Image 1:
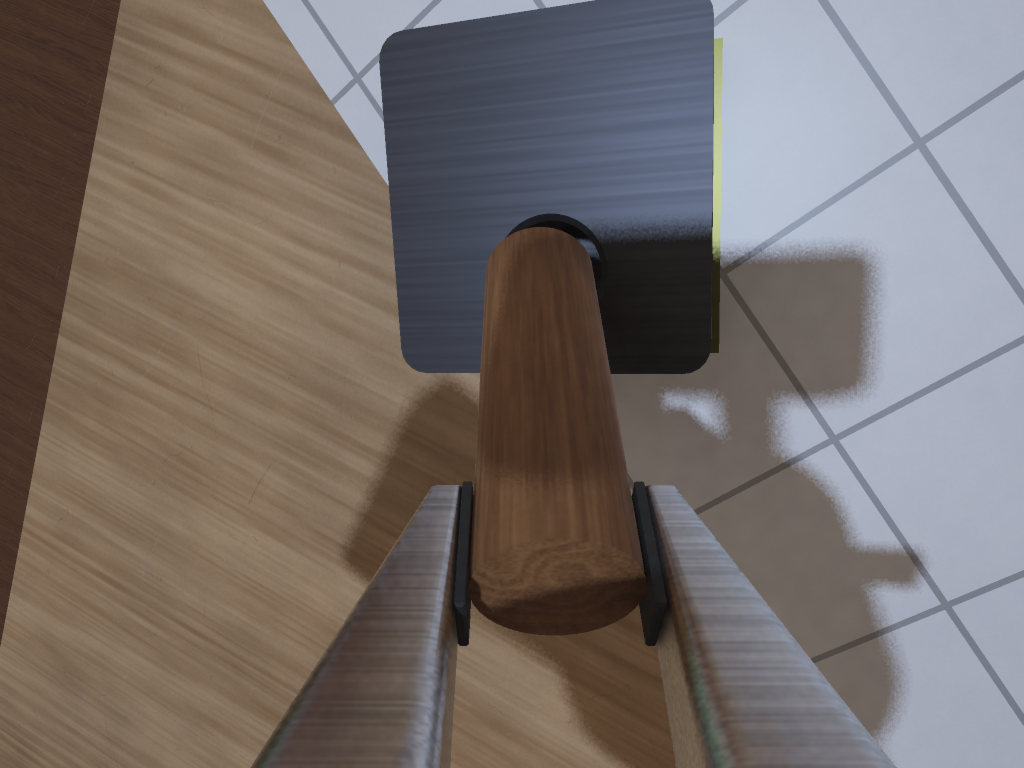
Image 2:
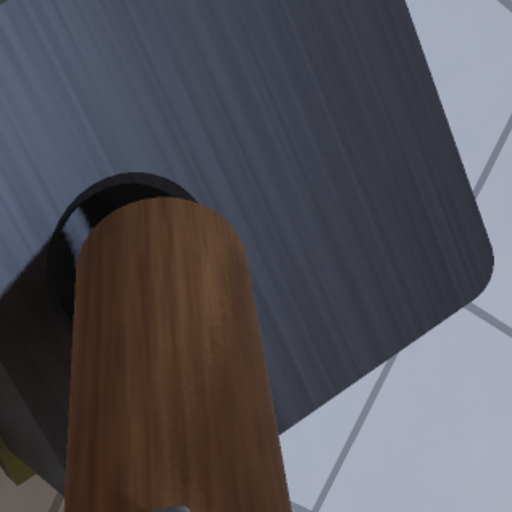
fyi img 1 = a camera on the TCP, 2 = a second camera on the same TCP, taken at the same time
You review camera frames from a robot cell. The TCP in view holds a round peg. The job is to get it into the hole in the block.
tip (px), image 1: (539, 275)
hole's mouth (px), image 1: (549, 272)
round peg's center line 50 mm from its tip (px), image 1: (550, 474)
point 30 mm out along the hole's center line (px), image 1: (506, 279)
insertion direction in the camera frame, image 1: [0.28, -0.19, 0.94]
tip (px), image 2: (162, 274)
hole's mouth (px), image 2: (135, 267)
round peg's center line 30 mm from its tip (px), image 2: (172, 440)
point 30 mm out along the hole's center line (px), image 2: (251, 295)
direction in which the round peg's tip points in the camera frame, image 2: [0.00, -0.66, 0.75]
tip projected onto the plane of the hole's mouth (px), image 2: (133, 268)
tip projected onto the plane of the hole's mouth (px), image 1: (549, 273)
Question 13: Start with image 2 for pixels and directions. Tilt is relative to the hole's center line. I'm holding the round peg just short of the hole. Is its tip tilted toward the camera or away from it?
Away from the camera.
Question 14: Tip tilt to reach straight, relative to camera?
14.7° toward the camera.
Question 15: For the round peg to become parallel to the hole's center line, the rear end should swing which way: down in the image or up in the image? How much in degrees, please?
up, 30.6 deg
